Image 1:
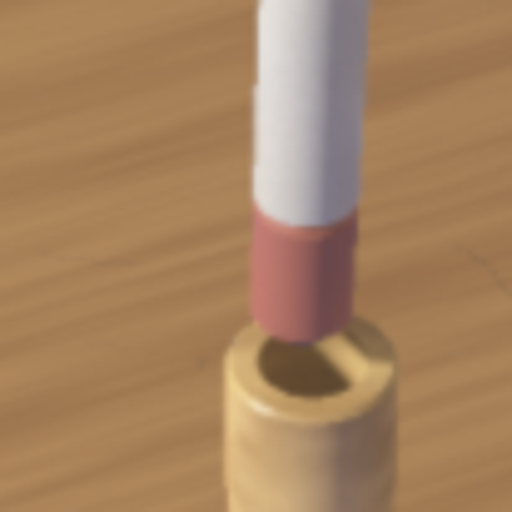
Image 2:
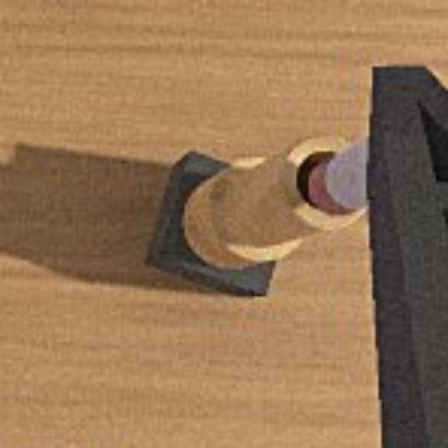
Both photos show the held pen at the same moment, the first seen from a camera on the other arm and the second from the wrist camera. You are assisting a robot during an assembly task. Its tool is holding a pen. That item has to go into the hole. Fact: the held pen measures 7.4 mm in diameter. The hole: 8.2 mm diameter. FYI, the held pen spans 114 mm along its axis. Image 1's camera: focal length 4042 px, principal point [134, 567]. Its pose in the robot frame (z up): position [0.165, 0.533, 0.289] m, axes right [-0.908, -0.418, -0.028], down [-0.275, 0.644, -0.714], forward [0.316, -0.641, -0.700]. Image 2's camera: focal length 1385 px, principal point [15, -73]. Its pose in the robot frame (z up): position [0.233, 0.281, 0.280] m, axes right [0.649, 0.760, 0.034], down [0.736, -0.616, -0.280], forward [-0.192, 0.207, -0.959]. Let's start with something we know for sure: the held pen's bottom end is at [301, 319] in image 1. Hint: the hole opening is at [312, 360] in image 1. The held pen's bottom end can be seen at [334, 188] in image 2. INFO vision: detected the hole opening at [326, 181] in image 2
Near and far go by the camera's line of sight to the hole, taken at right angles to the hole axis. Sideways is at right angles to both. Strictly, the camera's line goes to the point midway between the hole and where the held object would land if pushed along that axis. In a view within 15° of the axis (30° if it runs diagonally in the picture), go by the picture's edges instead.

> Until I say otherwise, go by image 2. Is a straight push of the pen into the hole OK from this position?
Not yet. Move the pen 0.0013 m up in the image. Then push it straight in.
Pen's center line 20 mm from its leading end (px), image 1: [310, 94]
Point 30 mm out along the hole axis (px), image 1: [313, 23]
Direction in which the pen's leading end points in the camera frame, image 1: [0.00, 0.72, 0.69]
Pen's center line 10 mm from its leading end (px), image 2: [352, 180]
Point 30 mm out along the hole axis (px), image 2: [392, 153]
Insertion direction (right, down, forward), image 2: [-0.03, 0.28, 0.96]
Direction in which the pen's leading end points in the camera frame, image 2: [0.00, 0.28, 0.96]
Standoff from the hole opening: 0.0030 m
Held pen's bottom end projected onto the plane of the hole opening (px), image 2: [328, 190]
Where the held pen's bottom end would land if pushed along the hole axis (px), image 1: [301, 351]
